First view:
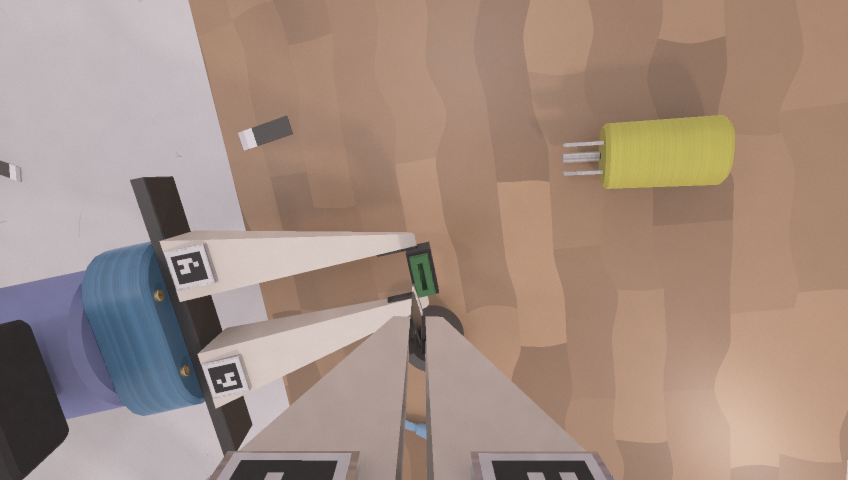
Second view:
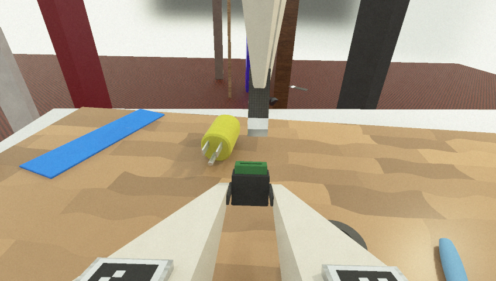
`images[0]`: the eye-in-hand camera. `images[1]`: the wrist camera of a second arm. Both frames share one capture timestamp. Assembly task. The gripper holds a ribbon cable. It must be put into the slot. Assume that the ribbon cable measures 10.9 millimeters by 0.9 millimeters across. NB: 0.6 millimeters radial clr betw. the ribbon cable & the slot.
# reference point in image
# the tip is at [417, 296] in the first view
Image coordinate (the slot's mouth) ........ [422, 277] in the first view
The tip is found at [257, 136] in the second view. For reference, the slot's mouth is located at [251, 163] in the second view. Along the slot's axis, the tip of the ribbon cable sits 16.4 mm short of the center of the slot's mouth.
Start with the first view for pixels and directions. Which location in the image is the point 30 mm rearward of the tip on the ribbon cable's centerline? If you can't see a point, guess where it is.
[416, 324]

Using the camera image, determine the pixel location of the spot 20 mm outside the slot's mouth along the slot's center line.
[422, 290]

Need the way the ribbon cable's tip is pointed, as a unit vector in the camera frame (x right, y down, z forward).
[-0.03, -0.19, 0.98]

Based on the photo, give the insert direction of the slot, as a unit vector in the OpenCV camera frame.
[-0.03, -0.19, 0.98]

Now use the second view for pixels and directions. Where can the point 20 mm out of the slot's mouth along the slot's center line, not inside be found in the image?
[252, 128]

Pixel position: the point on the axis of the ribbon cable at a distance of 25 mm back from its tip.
[259, 89]

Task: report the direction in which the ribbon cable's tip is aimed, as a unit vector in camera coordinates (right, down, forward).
[-0.03, 0.97, 0.24]

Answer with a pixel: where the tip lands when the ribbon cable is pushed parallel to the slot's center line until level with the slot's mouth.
[256, 165]

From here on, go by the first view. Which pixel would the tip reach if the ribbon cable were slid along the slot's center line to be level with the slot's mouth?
[417, 284]

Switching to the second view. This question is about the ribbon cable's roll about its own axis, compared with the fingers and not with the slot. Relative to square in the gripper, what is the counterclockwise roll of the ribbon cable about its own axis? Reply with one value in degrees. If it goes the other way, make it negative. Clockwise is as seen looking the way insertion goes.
18

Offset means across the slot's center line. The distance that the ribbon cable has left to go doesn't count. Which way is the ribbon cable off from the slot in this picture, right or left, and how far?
Right, 3.0 mm

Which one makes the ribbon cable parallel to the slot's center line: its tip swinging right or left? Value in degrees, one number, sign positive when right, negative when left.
0

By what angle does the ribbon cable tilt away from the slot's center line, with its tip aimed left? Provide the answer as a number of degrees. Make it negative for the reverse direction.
0

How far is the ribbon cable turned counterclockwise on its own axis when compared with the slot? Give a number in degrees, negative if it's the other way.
5

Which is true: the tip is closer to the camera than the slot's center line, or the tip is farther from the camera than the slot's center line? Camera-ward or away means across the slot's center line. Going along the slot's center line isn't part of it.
closer

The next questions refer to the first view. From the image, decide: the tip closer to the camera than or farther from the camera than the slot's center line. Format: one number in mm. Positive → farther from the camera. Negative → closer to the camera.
3.5

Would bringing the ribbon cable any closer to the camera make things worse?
No
